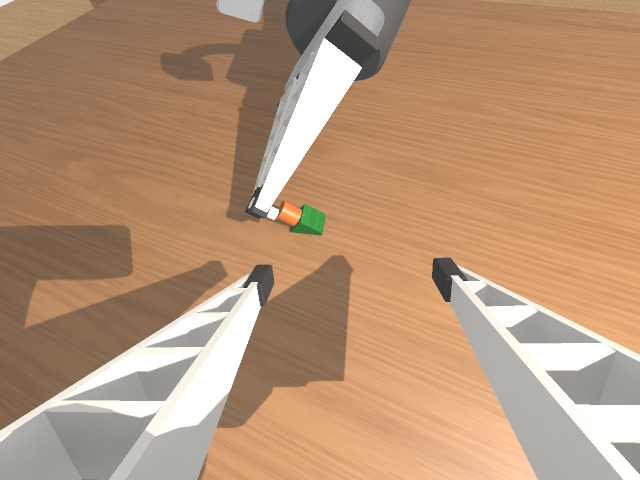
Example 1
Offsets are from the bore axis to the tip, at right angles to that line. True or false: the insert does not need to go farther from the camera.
False
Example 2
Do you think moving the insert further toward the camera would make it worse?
Yes
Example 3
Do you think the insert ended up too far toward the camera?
Yes
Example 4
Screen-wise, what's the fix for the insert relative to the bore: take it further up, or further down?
Take it further up on the screen.
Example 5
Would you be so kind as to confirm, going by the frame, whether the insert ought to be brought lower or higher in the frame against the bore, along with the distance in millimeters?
Higher, 4.4 mm
